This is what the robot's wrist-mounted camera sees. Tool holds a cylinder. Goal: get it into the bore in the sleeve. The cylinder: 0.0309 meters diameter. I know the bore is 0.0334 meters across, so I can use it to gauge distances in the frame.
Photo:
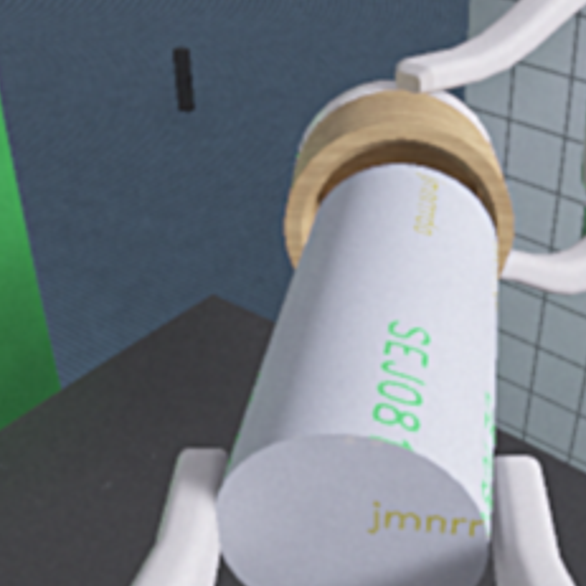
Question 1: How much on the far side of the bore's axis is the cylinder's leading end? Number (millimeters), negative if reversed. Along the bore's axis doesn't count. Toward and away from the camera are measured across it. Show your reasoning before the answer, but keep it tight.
Tip at (402,250), bore at (400,231)
Gap along the axis ≈ 21.7 mm
Pushed straight in, it lands at (399,203)
Its miss has a component of 27.9 px closer to the camera
Scale that way ≈ 4.94 px/mm
Offset = 27.9 / 4.94 = 5.6 mm
Final answer: -5.6
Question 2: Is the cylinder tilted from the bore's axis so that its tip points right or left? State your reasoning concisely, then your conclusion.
Tip at (402,250)
50 mm back along its center line: (368,442)
If it were straight, that would be at (413,419)
The difference has a component of 47.0 px left
At about 8.16 px/mm, that's 47.0 / 8.16 = 5.8 mm
Its rear end leans asin(5.8 / 50) = 7° that way, so its tip points right
Final answer: Right
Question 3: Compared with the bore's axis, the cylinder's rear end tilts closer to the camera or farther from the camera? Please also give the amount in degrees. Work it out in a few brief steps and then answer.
Tip at (402,250)
50 mm back along its center line: (368,442)
If it were straight, that would be at (413,419)
The difference has a component of 22.2 px farther from the camera
At about 6.71 px/mm, that's 22.2 / 6.71 = 3.3 mm
Its rear end leans asin(3.3 / 50) = 4° that way, so its tip points closer to the camera
Final answer: Farther, 4 degrees
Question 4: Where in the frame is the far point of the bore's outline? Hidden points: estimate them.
(405,309)
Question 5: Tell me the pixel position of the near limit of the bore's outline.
(393,147)
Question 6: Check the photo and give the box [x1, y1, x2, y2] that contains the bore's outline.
[310, 147, 489, 309]
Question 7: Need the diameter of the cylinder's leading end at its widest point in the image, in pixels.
188 px
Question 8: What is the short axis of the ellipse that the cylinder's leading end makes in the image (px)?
161 px
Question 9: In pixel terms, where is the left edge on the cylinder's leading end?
(310,251)
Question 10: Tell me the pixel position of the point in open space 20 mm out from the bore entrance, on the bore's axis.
(403,276)
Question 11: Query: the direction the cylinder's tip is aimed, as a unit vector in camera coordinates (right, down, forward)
[0.16, -0.71, 0.69]
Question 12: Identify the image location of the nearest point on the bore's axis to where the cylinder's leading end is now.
(403,281)
